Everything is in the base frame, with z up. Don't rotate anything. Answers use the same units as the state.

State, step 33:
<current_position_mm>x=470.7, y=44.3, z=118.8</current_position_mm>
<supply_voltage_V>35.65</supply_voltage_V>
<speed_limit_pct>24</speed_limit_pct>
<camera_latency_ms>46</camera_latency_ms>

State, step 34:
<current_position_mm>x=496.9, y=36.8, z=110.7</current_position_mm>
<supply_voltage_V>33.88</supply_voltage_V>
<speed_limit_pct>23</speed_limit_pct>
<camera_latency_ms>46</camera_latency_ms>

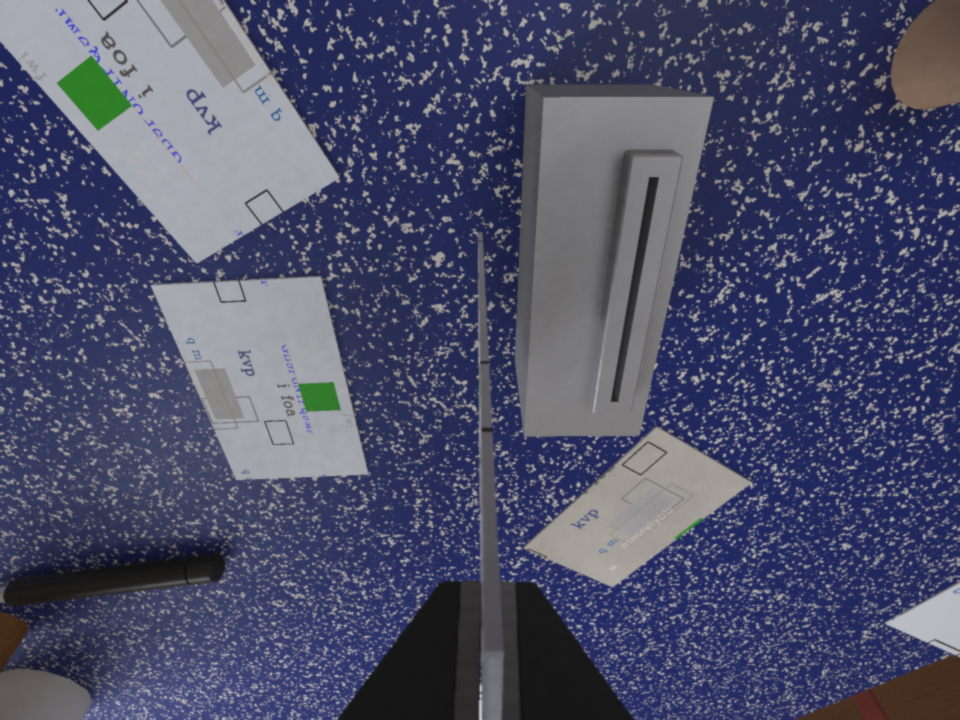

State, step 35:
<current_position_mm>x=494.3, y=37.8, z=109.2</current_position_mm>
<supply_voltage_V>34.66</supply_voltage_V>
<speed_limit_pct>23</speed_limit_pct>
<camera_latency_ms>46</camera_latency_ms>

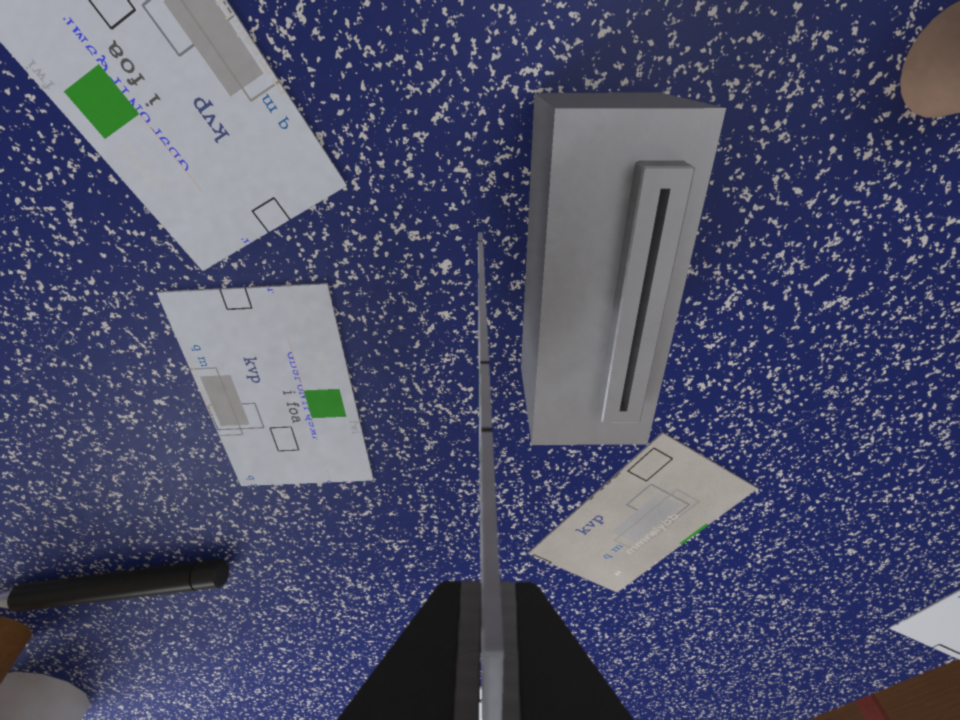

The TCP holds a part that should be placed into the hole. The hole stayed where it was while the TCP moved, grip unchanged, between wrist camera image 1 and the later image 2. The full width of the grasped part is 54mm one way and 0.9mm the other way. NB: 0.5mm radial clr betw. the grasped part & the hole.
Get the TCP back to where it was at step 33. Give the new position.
x=470.7, y=44.3, z=118.8
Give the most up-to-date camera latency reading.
46 ms
